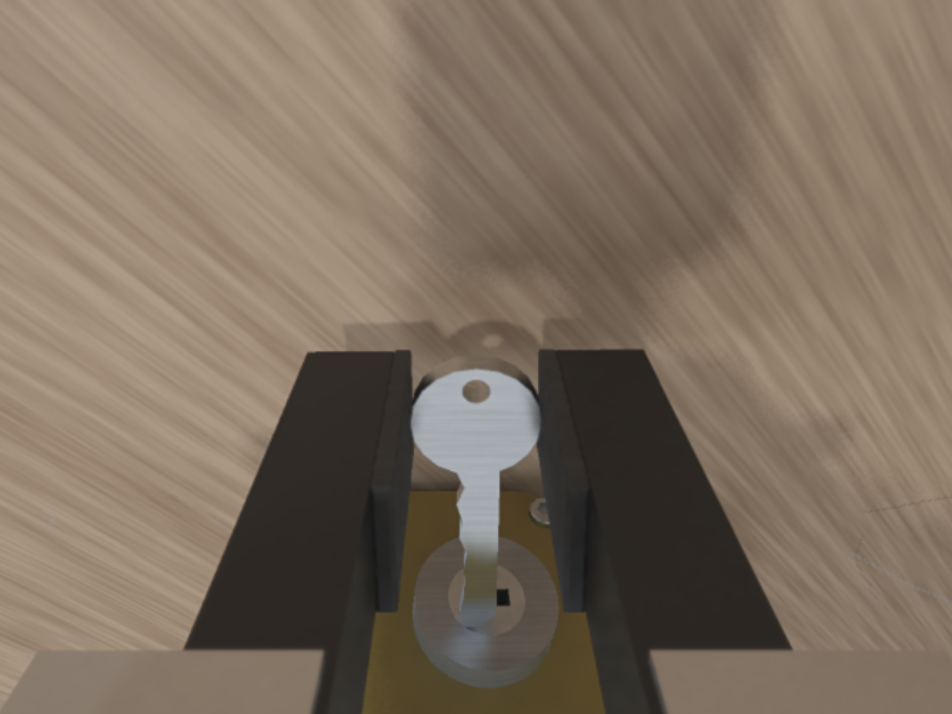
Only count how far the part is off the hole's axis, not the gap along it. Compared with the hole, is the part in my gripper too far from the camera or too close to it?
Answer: It's too close to the camera.
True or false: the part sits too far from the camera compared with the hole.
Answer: False
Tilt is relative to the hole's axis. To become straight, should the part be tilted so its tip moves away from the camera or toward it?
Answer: It should be tilted so its tip moves away from the camera.
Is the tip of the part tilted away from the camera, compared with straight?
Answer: No
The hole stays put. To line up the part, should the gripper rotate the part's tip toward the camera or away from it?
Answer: Rotate the tip 9° away from the camera.
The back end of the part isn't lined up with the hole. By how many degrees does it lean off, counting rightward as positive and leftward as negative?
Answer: -7°
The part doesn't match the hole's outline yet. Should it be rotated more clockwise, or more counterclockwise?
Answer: It should be rotated more counterclockwise.
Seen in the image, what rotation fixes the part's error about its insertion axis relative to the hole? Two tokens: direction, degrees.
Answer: anticlockwise 4
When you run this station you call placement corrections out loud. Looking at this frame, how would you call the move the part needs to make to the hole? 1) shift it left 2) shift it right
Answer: 2
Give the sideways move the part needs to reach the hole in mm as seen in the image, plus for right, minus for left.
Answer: +1.5 mm
